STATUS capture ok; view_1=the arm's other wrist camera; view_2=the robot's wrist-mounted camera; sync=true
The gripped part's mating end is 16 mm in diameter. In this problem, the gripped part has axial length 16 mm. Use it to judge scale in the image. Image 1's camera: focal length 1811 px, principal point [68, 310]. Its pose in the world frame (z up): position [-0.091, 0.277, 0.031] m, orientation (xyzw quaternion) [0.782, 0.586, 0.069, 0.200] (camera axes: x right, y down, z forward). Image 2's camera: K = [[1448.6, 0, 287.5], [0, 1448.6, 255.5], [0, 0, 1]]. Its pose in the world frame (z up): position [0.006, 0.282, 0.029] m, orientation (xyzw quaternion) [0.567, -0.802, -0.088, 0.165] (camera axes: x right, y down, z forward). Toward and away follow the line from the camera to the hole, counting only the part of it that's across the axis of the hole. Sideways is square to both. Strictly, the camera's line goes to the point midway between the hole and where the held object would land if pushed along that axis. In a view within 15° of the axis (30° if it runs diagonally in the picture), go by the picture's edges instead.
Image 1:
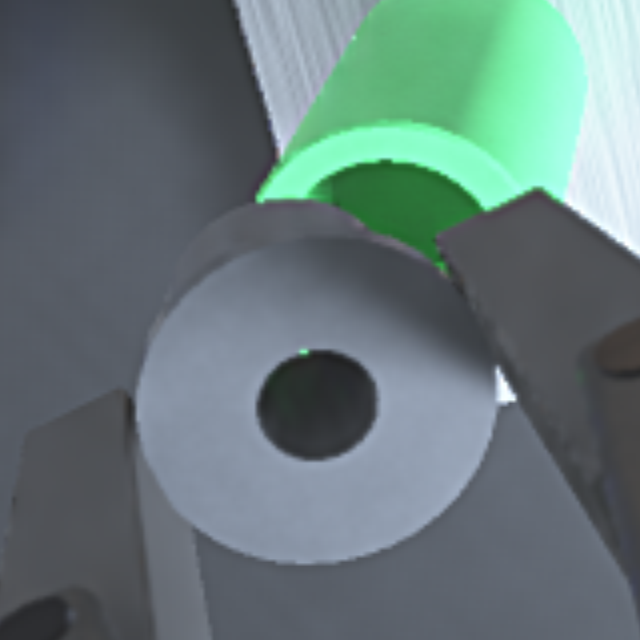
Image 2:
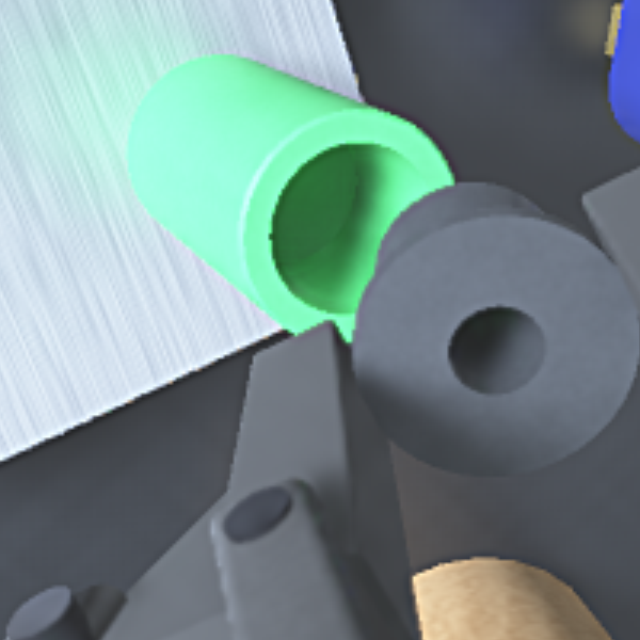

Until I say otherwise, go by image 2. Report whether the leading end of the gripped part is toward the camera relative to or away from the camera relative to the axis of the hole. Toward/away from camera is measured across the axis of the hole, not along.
Away
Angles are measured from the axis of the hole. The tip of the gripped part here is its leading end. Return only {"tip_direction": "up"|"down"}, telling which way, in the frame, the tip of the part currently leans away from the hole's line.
{"tip_direction": "up"}
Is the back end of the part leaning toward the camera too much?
Yes
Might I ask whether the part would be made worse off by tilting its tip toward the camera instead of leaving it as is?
No
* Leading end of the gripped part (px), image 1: [282, 308]
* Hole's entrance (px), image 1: [391, 263]
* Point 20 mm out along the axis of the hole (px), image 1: [339, 391]
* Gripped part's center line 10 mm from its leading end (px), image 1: [303, 366]
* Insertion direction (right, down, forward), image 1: [0.32, -0.43, 0.84]
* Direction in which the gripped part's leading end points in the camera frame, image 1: [-0.02, -0.37, 0.93]
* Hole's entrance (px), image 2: [353, 229]
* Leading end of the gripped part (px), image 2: [468, 271]
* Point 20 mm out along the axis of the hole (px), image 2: [453, 289]
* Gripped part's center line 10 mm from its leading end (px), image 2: [485, 318]
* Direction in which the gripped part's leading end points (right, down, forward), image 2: [-0.02, -0.37, 0.93]
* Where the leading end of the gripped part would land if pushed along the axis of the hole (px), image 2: [407, 236]
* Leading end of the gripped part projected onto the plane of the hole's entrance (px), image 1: [318, 237]
